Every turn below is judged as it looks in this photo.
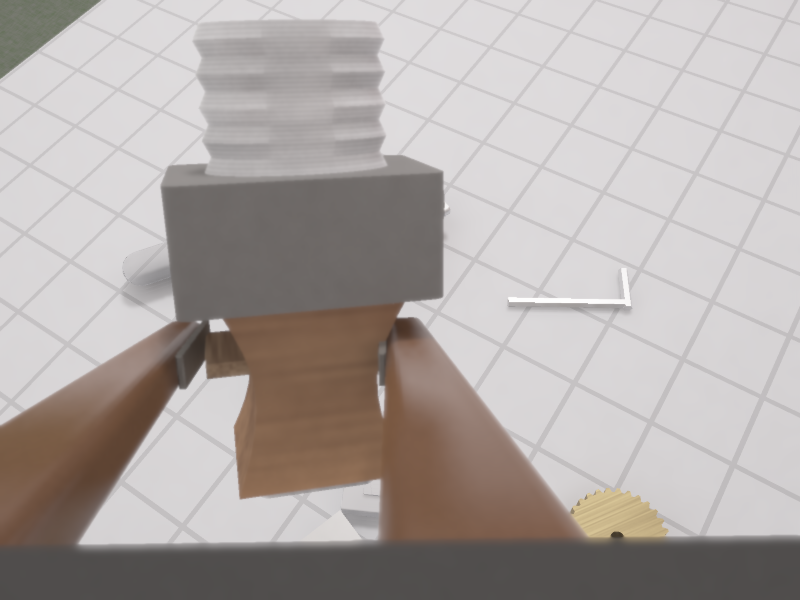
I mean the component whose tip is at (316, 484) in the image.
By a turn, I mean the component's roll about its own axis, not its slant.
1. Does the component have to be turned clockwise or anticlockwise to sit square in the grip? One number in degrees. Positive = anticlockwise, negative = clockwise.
-14
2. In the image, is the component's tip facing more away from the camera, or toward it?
away
